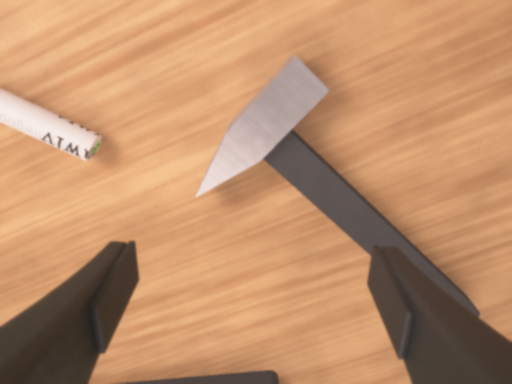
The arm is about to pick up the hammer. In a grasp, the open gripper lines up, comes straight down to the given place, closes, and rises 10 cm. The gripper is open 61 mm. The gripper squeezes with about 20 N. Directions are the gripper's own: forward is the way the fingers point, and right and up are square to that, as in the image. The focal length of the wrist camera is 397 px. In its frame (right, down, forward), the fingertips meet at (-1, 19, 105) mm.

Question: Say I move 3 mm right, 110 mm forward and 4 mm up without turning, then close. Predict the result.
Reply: It's held firmly, and lifts cleanly.
